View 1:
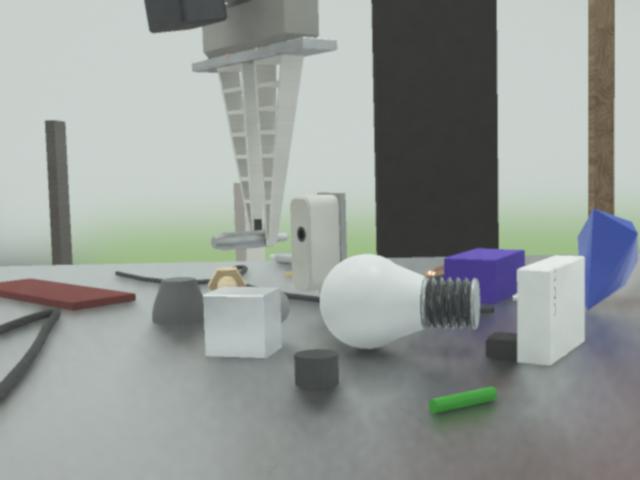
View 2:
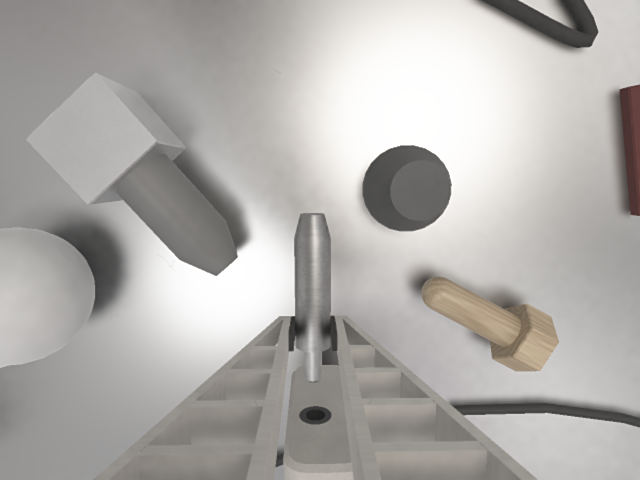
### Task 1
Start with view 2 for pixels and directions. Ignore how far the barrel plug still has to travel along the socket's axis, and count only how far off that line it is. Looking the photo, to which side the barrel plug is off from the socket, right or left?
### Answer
Left

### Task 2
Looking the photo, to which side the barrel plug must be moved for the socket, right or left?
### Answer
Right

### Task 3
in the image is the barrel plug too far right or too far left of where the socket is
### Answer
too far left
